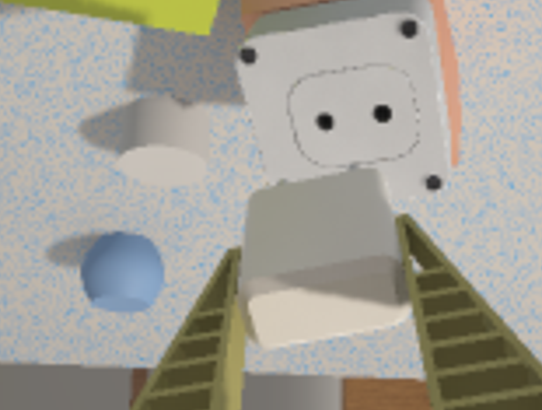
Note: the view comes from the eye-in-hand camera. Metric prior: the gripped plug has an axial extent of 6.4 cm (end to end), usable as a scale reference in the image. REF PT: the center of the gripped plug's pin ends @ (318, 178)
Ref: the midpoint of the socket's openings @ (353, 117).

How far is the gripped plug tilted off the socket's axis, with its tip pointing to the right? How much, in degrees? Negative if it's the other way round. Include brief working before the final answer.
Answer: Tip at (318, 178)
50 mm back along its center line: (322, 275)
If it were straight, that would be at (283, 286)
The difference has a component of 34.3 px to the right
At about 4.54 px/mm, that's 34.3 / 4.54 = 7.6 mm
Its back end leans asin(7.6 / 50) = 9° that way, so its tip points to the left
Final answer: -9
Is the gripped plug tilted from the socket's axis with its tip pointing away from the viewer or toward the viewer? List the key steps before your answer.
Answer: Tip at (318, 178)
50 mm back along its center line: (322, 275)
If it were straight, that would be at (283, 286)
The difference has a component of 20.0 px toward the viewer
At about 3.65 px/mm, that's 20.0 / 3.65 = 5.5 mm
Its back end leans asin(5.5 / 50) = 6° that way, so its tip points away from the viewer
Final answer: away
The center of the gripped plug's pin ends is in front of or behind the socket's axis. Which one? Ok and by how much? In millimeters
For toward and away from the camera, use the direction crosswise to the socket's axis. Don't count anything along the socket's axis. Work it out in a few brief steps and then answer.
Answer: Tip at (318, 178), socket at (353, 117)
Gap along the axis ≈ 56.9 mm
Pushed straight in, it lands at (346, 93)
Its miss has a component of 21.3 px toward the viewer
Scale that way ≈ 2.88 px/mm
Offset = 21.3 / 2.88 = 7.4 mm
Final answer: 7.4 mm in front
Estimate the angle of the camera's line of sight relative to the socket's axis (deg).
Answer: 26
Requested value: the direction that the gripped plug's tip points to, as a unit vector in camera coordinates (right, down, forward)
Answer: [0.01, -0.53, 0.85]
